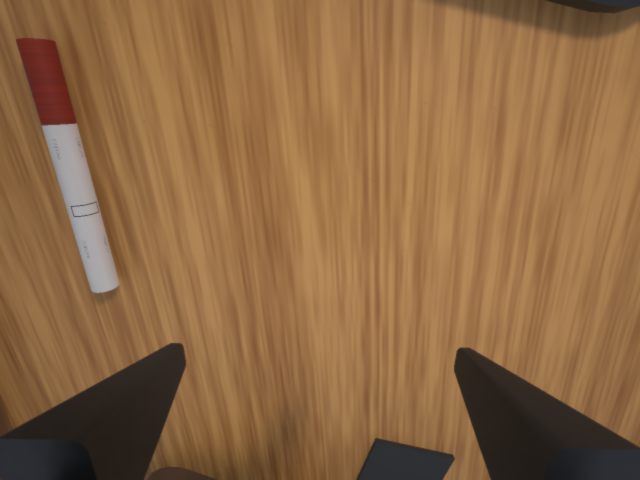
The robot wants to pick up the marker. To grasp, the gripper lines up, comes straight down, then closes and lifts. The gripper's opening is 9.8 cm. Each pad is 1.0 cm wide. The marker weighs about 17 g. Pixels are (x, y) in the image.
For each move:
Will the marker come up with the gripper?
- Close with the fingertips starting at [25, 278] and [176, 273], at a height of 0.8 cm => Yes.
